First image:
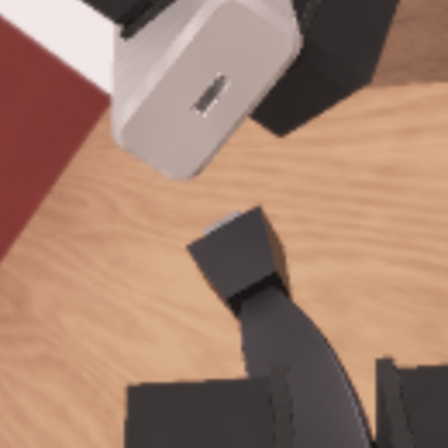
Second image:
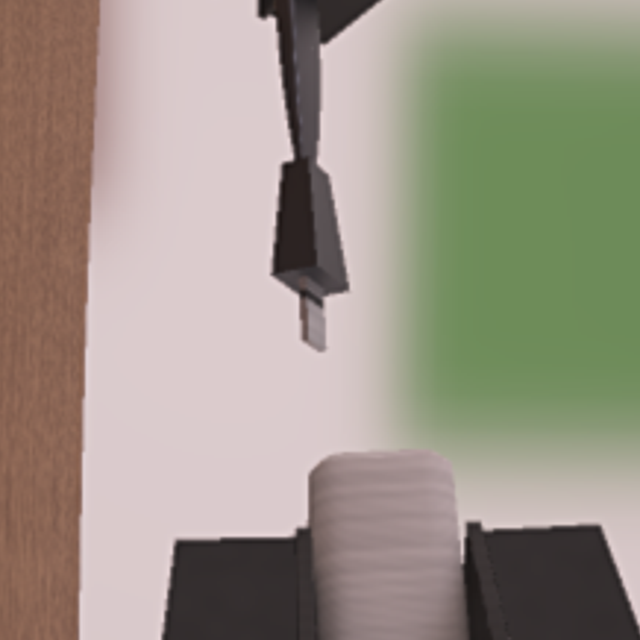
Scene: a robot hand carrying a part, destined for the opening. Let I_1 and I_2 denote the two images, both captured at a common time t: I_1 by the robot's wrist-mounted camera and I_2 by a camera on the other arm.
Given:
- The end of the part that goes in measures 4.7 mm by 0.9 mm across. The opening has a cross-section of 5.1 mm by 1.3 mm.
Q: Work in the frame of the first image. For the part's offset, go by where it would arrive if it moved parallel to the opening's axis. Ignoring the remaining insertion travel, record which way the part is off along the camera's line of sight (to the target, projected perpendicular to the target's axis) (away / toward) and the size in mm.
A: Away, 6.0 mm
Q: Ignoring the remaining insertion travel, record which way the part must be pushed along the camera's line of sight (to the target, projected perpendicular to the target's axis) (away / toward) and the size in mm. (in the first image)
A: Toward, 6.0 mm
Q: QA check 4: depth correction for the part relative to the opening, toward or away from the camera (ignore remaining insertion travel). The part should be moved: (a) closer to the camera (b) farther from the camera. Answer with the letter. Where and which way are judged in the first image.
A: a
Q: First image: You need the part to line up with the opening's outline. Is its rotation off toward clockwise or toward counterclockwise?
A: It's off toward clockwise.
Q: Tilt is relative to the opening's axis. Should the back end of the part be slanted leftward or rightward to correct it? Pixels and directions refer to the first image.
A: It should be slanted leftward.
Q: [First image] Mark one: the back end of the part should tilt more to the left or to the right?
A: left
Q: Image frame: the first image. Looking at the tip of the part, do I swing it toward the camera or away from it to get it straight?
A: Toward
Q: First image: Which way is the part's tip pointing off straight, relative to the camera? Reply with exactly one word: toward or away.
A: away
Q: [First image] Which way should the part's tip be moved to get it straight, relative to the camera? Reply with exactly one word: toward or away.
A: toward
